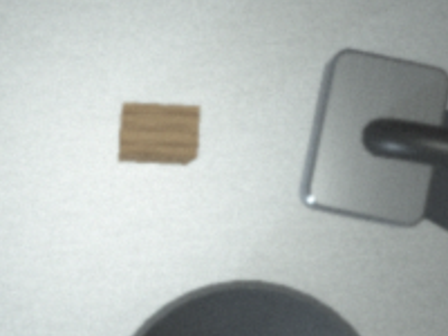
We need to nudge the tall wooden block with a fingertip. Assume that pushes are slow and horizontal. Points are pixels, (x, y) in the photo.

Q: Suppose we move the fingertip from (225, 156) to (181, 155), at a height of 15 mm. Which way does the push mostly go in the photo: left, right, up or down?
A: left

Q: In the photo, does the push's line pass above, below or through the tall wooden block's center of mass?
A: Below it

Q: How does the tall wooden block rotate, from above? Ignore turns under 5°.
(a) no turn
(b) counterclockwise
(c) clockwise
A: c
